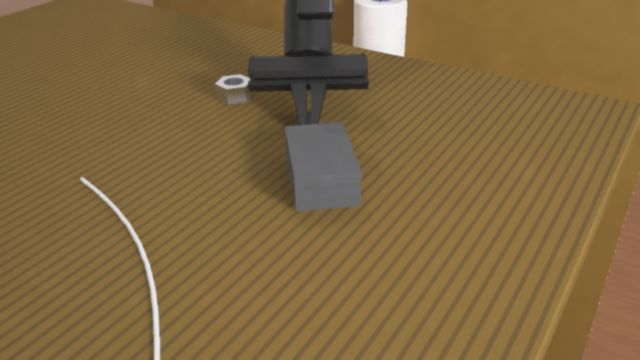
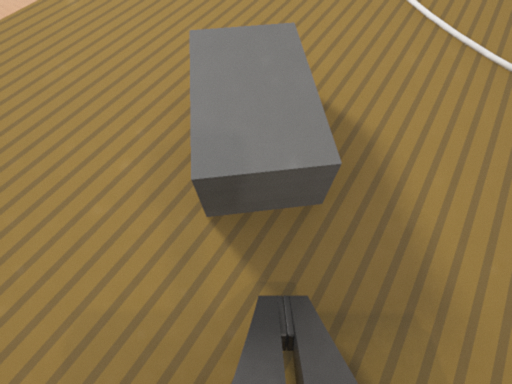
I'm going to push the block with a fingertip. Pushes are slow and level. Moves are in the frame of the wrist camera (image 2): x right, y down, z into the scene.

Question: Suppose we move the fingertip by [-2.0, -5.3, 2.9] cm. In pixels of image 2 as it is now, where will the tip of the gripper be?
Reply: [235, 171]

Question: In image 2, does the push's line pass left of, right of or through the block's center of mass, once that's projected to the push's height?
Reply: Left of it

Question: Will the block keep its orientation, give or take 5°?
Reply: No.
